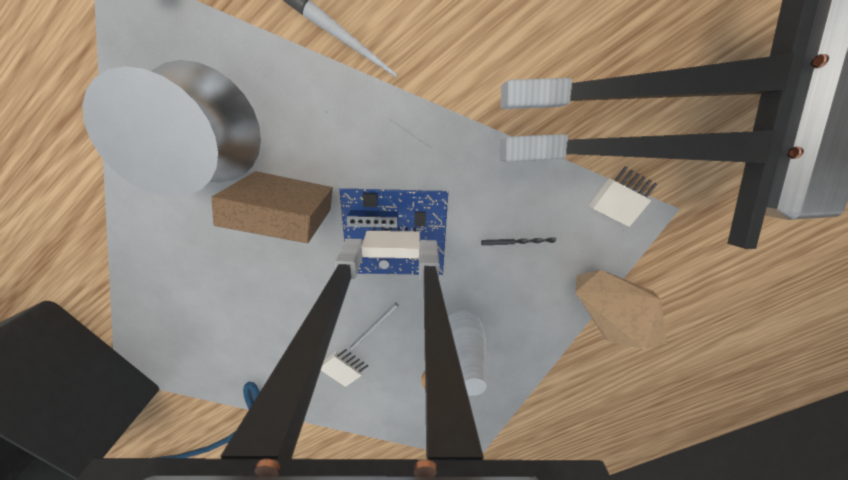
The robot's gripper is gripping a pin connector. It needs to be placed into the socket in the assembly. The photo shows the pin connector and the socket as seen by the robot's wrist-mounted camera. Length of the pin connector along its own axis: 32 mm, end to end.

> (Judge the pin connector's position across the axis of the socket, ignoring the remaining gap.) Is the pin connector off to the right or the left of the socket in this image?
The right
